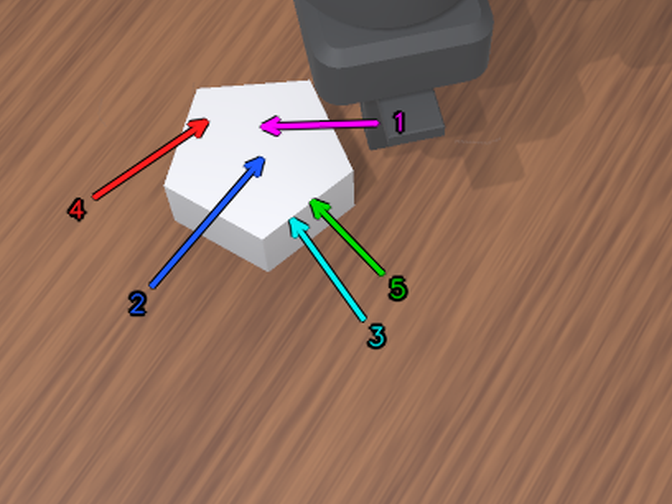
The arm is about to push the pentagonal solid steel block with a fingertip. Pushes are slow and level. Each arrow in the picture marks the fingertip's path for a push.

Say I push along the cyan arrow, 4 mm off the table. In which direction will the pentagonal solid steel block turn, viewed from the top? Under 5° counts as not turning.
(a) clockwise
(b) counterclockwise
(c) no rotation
c

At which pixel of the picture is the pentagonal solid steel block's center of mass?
(260, 169)

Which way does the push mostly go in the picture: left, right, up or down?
up

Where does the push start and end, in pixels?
From (363, 318) to (293, 220)
